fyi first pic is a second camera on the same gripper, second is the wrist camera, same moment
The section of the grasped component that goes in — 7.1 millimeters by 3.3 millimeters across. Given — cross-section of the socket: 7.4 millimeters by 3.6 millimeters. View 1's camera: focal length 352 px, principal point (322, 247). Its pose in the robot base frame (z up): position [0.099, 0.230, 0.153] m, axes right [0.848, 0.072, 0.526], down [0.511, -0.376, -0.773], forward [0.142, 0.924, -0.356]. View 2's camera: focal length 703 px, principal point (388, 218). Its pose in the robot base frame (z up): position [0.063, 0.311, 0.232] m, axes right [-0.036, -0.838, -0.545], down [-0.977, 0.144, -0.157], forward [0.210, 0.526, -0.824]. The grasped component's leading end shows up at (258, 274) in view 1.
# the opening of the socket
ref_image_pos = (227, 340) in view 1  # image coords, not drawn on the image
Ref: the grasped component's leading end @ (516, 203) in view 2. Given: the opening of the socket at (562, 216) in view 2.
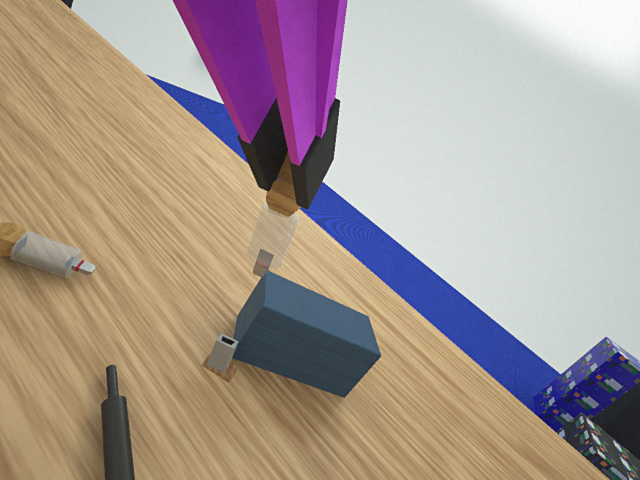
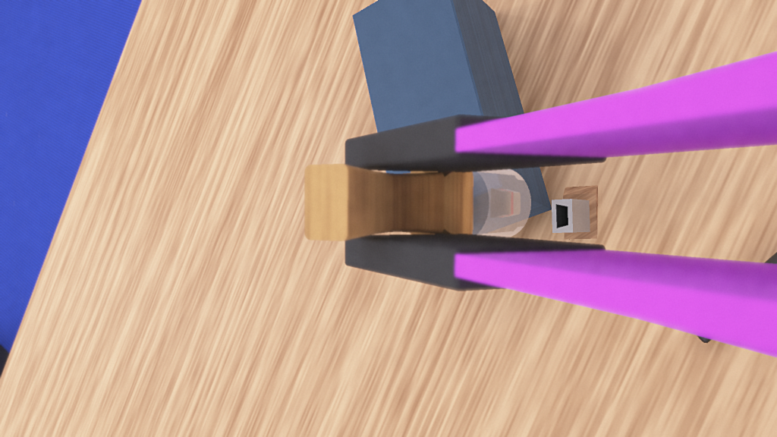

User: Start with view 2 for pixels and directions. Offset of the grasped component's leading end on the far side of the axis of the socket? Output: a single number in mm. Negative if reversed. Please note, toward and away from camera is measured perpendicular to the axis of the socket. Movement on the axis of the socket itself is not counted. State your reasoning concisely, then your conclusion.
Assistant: View 2: leading end at (516, 203), socket at (562, 216)
View 1: leading end at (258, 274), socket at (227, 340)
Let g be the gap along the axis, d the offset away from view 2's camera, and s the offset downward in view 2
s ≈ -3.1 mm
In view 2 it looks 11.6 mm out along the axis: 0.33 g + 0.94 d + 0.02 s = 11.6
In view 1 it looks 33.1 mm out along the axis: 0.76 g + 0.62 d + 0.17 s = 33.1
Solving: g = 47.8 mm, d = -4.4 mm
=> -4.4

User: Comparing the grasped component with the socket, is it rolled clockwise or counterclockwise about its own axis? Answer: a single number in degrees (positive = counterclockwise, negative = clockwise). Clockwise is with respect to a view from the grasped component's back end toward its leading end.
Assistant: -3

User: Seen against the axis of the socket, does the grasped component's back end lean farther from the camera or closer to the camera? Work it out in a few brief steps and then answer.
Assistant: Leading end at (516, 203)
50 mm back along its center line: (422, 202)
If it were straight, that would be at (416, 197)
The difference has a component of 6.2 px closer to the camera
At about 4.35 px/mm, that's 6.2 / 4.35 = 1.4 mm
Its back end leans asin(1.4 / 50) = 2° that way, so its leading end points farther from the camera
=> closer

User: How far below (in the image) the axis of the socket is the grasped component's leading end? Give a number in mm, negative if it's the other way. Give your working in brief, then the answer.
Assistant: Leading end at (516, 203), socket at (562, 216)
Gap along the axis ≈ 47.4 mm
Pushed straight in, it lands at (575, 206)
Its miss has a component of 9.7 px up in the image
Scale that way ≈ 3.17 px/mm
Offset = 9.7 / 3.17 = 3.1 mm
=> -3.1

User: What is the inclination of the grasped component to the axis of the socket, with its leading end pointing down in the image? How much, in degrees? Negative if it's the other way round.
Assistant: -1

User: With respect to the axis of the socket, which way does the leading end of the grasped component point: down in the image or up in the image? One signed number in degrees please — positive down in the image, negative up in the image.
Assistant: -1

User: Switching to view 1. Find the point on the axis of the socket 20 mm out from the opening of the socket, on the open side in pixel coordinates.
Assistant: (239, 312)

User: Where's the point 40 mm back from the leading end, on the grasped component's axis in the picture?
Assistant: (285, 200)

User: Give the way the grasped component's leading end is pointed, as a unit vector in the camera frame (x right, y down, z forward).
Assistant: [-0.37, 0.85, 0.38]

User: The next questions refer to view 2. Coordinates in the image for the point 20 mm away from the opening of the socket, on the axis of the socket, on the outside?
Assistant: (538, 215)

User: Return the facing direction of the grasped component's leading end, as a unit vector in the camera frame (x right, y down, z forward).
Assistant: [0.52, -0.02, 0.85]

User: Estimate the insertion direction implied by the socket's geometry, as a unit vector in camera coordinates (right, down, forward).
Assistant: [0.55, 0.01, 0.84]

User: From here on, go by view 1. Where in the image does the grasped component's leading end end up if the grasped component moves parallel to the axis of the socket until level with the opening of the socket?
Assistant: (228, 347)
